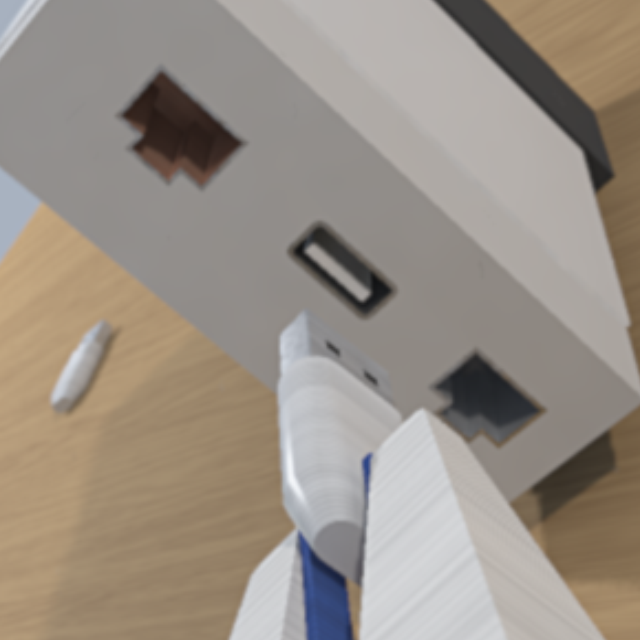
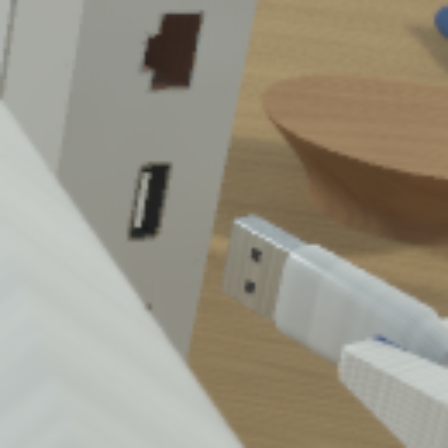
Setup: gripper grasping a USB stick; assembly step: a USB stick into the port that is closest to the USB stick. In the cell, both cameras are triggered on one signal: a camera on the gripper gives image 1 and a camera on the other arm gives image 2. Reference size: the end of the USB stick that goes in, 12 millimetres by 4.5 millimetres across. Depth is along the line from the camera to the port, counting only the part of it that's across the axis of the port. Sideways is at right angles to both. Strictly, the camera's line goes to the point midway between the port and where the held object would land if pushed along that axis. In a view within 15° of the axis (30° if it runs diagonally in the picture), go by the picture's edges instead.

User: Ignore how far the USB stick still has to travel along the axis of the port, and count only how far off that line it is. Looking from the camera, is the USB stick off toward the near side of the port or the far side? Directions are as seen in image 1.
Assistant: Near side

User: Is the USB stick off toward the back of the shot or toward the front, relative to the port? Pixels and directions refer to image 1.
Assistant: Toward the front

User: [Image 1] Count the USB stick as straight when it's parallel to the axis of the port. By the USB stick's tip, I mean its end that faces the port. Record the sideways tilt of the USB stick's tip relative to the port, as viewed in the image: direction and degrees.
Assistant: Left, 5.0°

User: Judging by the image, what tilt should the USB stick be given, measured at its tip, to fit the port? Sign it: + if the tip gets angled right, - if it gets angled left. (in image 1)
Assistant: 5.0°

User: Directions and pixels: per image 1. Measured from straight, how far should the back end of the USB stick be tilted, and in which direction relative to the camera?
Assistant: 4.5°, away from the camera
